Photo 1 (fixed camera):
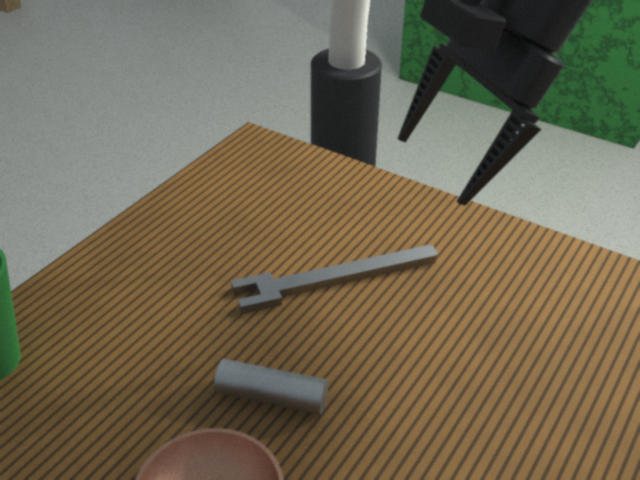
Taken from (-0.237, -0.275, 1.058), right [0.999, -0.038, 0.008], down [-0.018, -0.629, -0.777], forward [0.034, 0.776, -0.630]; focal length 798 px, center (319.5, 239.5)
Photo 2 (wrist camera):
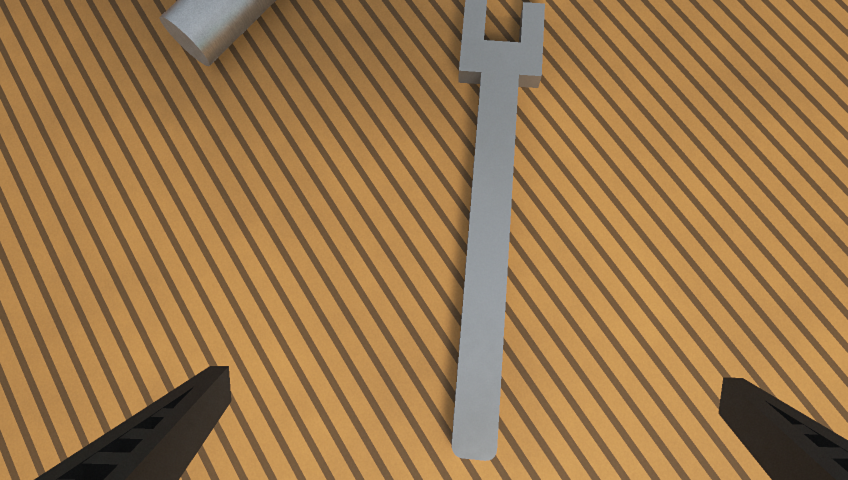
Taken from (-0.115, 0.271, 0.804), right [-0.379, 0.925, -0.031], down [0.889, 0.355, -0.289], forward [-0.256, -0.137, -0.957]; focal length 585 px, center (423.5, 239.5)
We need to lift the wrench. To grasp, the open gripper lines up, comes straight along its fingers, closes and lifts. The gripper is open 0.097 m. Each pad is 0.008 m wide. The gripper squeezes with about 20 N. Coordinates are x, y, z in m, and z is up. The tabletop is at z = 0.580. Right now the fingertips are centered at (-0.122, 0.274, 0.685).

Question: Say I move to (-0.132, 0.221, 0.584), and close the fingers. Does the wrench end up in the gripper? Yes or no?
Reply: No

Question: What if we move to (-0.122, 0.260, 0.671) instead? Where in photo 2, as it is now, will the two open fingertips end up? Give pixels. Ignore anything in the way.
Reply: (196, 362) and (629, 372)

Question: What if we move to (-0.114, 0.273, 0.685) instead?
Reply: (203, 419) and (701, 433)

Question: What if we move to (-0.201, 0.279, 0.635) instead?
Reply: (412, 161) and (725, 164)
